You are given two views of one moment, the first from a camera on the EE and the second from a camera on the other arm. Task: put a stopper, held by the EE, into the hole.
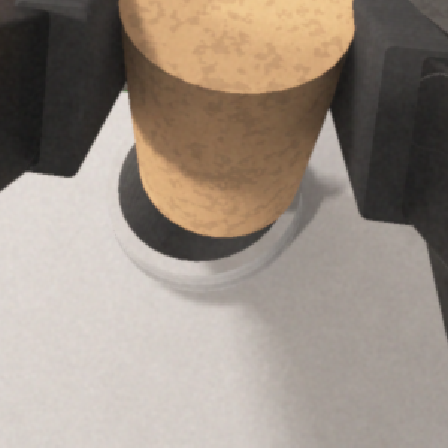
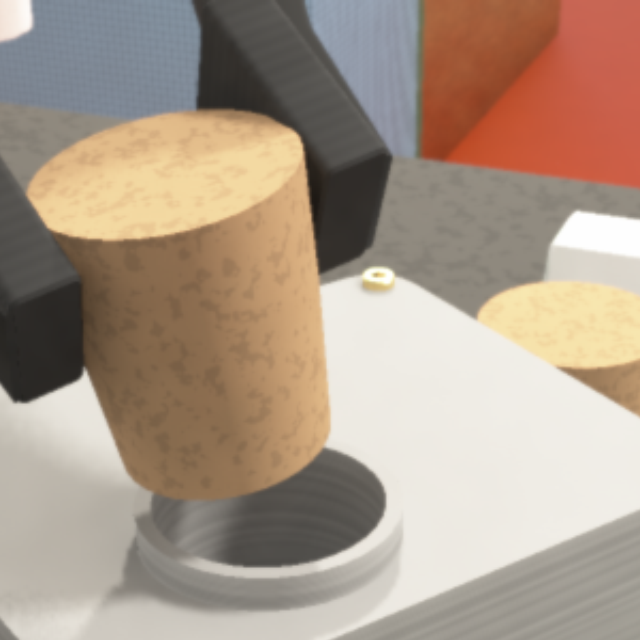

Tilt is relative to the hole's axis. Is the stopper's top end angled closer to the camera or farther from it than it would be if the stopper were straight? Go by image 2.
It's angled closer to the camera.
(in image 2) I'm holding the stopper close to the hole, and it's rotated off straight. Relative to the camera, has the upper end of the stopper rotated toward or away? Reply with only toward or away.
toward
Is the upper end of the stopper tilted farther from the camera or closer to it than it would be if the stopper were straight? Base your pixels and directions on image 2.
closer
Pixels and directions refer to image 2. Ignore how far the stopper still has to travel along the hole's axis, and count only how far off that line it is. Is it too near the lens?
No
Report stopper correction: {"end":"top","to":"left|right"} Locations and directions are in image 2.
{"end":"top","to":"right"}
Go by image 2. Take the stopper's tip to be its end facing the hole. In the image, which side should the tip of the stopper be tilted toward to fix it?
Left
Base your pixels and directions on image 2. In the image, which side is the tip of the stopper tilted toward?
Right
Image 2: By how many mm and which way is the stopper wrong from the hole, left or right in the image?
5 mm left
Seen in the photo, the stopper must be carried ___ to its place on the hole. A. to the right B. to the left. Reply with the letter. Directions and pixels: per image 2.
A
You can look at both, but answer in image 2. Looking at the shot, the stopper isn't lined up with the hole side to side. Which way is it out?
Left
